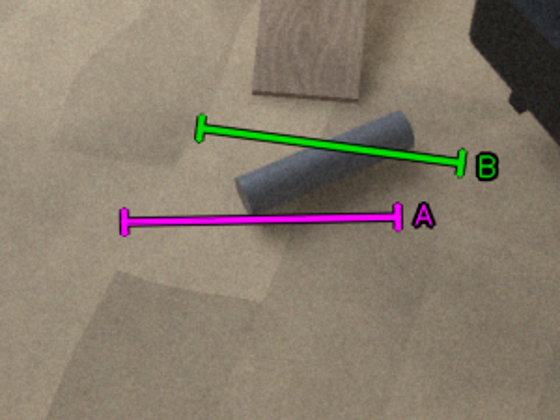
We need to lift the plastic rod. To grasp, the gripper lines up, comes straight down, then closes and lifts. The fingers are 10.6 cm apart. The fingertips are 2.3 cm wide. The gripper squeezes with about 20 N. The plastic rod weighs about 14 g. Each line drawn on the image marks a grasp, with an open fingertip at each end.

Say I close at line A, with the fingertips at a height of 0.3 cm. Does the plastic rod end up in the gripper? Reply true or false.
false
